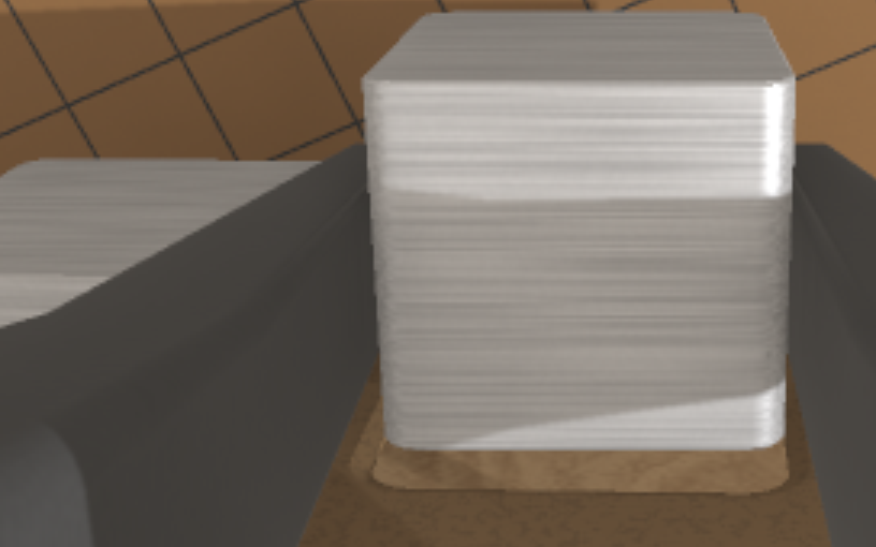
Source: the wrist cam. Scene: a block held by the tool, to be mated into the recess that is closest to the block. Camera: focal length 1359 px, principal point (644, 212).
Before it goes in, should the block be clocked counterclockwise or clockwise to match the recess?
clockwise
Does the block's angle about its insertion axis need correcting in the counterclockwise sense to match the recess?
No.
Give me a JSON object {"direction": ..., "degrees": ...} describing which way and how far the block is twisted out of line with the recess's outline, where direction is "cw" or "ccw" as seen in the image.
{"direction": "ccw", "degrees": 2}
